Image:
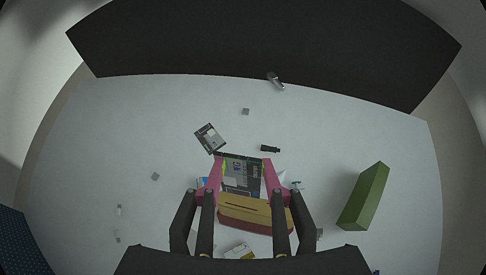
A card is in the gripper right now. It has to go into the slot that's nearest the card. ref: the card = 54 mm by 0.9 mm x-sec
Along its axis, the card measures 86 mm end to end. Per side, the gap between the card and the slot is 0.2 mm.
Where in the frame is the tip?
[240, 195]

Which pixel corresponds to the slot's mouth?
[240, 206]

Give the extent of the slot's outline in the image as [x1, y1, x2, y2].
[225, 202, 256, 210]

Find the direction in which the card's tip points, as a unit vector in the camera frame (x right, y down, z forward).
[0.04, 0.74, 0.67]

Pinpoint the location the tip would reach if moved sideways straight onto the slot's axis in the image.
[240, 194]

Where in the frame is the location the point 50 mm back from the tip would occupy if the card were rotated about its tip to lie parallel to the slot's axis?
[241, 175]

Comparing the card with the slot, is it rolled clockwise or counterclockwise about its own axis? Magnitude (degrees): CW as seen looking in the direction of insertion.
0°

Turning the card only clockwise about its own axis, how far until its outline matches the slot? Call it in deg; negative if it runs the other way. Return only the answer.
0

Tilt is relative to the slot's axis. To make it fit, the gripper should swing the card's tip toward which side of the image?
Left

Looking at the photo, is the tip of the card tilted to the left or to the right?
To the right.

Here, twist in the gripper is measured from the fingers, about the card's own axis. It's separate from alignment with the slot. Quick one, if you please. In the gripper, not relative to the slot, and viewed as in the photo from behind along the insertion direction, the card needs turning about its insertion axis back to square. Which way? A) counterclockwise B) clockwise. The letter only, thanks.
A

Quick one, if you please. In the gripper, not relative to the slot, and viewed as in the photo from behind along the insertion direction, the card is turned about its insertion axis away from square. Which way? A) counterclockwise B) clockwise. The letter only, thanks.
B
